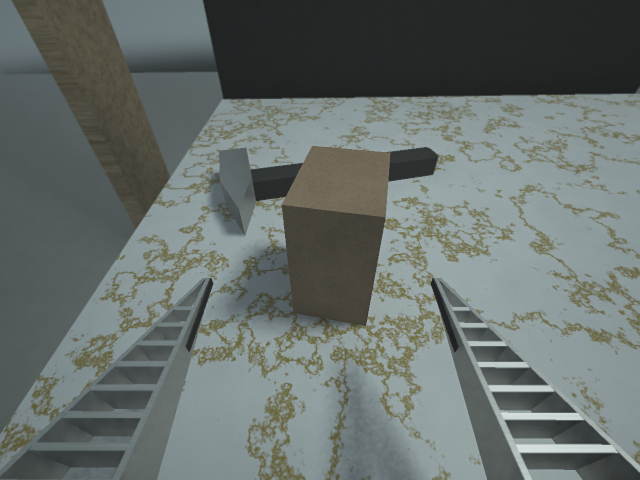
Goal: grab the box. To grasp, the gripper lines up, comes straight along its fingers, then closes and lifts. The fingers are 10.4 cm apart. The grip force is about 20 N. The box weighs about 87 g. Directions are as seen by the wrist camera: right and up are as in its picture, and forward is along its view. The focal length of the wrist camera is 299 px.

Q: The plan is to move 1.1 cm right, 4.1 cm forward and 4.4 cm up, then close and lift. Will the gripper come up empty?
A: No
